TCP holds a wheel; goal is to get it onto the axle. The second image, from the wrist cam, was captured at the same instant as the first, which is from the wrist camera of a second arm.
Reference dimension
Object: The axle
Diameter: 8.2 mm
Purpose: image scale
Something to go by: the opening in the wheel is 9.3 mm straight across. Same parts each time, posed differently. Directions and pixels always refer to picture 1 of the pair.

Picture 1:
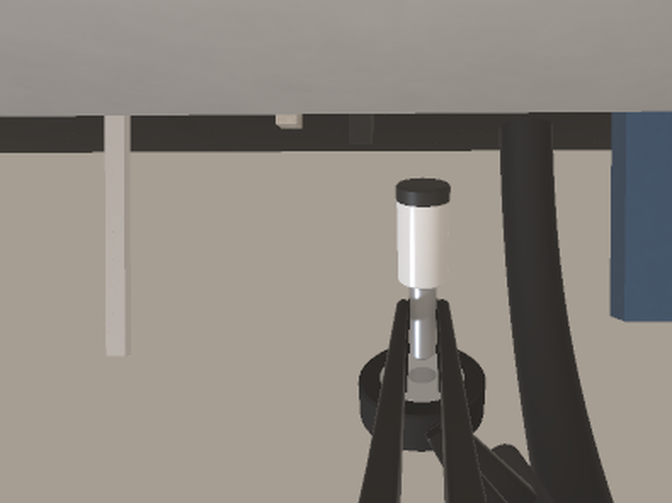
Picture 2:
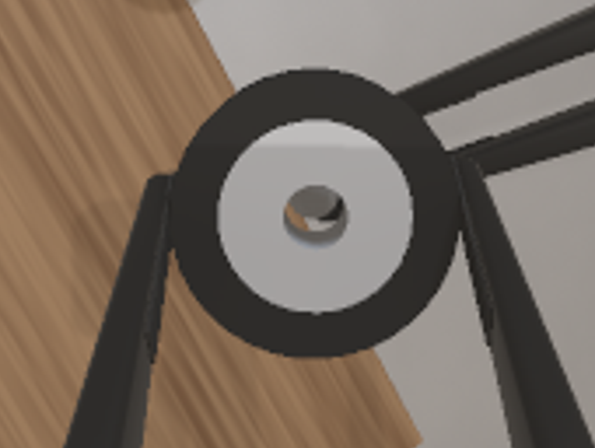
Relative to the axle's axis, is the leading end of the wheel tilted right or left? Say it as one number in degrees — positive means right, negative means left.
0
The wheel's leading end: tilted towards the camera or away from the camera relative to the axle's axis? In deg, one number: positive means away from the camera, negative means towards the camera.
0
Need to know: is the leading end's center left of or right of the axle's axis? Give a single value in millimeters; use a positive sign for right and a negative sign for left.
-0.2
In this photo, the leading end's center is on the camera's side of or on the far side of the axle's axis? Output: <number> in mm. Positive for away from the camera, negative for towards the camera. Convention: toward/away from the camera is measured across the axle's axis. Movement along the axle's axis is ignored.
-0.1
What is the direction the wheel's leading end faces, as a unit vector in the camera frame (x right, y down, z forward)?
[0.01, -0.92, -0.39]

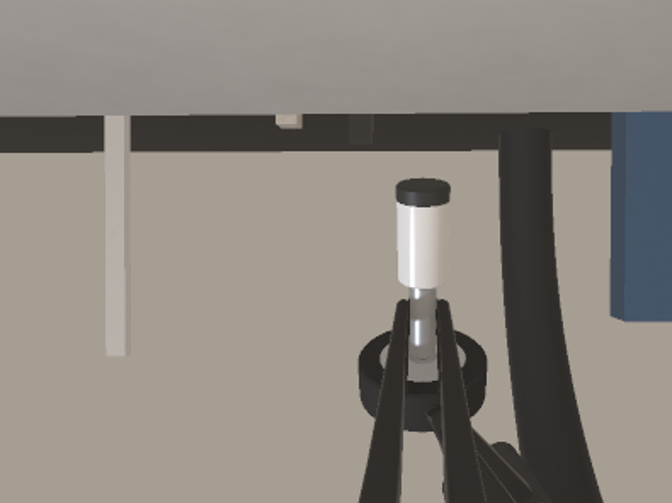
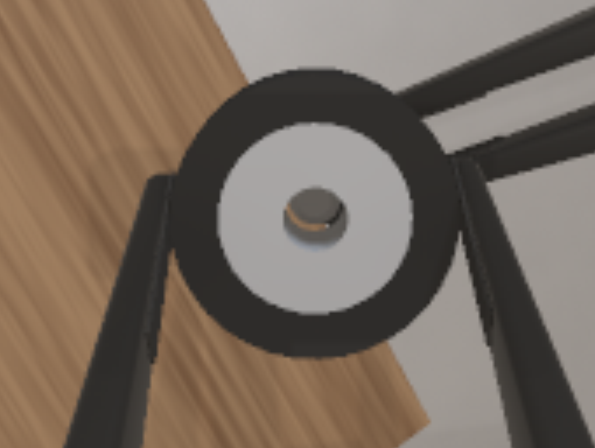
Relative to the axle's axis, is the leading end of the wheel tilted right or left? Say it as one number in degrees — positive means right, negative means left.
0
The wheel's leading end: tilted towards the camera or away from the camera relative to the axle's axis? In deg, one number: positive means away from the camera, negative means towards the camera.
0
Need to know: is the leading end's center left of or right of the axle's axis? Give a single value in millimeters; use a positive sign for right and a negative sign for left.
0.0
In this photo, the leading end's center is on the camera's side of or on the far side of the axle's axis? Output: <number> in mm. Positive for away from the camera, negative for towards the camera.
0.0
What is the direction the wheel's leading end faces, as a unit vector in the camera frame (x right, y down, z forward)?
[0.01, -0.92, -0.39]

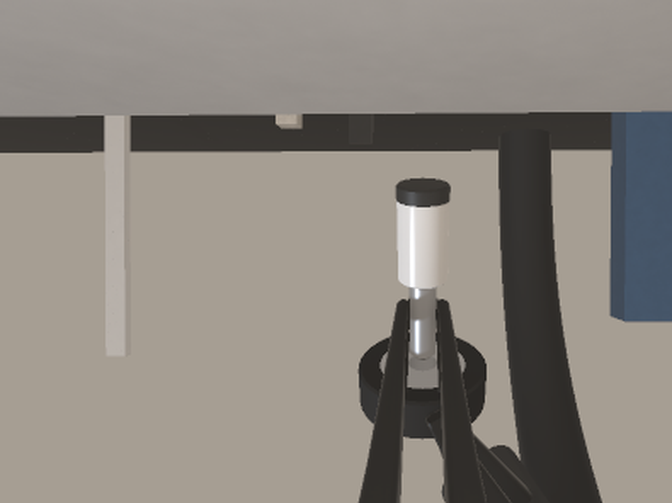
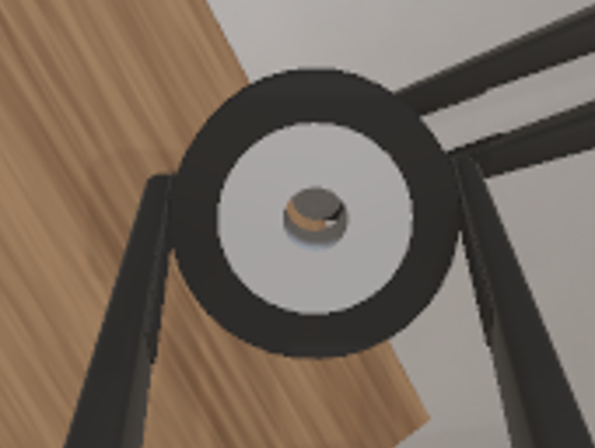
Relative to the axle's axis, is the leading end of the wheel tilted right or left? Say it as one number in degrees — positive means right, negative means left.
0
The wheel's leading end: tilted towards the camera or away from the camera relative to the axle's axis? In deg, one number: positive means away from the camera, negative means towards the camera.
0
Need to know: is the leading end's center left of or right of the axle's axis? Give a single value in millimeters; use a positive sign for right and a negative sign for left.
0.0
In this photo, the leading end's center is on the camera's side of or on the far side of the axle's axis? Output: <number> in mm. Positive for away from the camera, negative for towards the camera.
0.3
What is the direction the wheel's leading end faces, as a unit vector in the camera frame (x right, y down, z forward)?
[0.01, -0.92, -0.39]
